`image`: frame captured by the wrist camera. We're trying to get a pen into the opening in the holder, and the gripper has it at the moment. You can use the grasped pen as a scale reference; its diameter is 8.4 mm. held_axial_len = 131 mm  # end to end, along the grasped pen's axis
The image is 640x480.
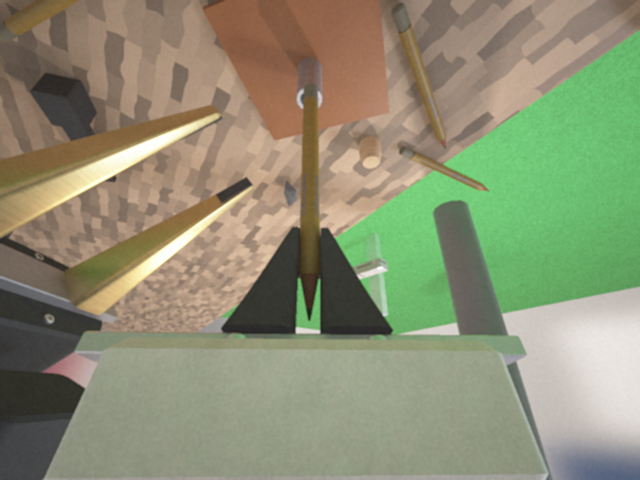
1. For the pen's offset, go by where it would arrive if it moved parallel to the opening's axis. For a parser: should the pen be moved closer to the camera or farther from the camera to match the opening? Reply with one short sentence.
It should be moved farther from the camera.

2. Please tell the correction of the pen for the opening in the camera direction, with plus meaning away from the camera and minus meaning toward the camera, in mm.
+16.9 mm
